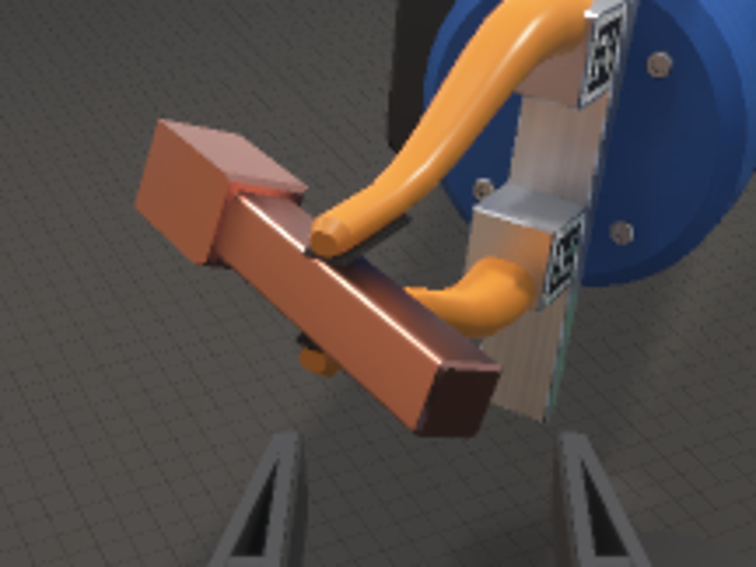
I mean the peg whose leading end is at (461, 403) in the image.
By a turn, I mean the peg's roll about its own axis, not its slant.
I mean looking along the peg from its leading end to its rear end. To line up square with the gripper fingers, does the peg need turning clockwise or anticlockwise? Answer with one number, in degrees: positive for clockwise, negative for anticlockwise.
-15
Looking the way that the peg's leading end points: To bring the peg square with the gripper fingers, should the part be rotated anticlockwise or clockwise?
Clockwise
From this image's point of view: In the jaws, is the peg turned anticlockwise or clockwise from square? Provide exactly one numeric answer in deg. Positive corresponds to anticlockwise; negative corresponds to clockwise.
-15
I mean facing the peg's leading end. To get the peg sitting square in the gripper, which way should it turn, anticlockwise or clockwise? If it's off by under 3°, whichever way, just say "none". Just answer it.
Anticlockwise
